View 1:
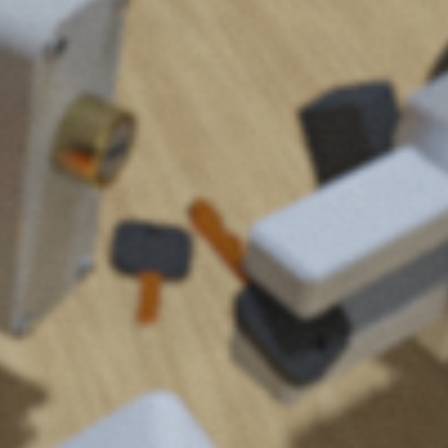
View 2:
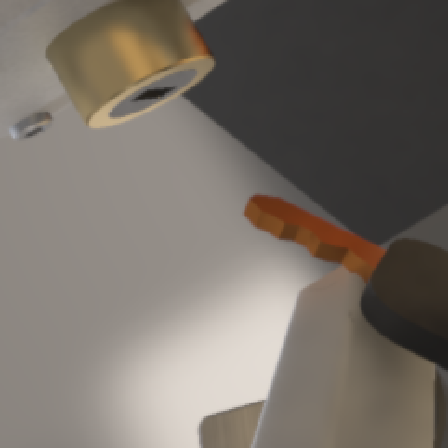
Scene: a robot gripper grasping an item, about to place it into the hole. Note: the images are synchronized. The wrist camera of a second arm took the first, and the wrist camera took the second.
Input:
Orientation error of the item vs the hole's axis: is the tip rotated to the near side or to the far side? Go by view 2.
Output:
far side
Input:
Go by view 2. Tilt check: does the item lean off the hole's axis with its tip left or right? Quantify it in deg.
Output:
left, 30 degrees
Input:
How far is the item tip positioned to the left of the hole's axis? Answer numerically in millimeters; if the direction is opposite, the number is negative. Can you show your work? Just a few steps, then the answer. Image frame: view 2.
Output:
Tip at [249, 203], hole at [154, 93]
Gap along the axis ≈ 21.3 mm
Pushed straight in, it lands at [177, 82]
Its miss has a component of 26.3 px right
Scale that way ≈ 7.11 px/mm
Offset = 26.3 / 7.11 = 3.7 mm
Answer: -3.7
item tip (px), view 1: [191, 201]
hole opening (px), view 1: [116, 150]
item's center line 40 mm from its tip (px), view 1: [308, 339]
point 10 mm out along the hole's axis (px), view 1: [154, 166]
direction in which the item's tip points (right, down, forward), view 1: [-0.64, -0.76, 0.05]
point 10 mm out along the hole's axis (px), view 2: [187, 151]
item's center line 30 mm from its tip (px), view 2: [430, 295]
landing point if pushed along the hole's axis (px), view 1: [110, 165]
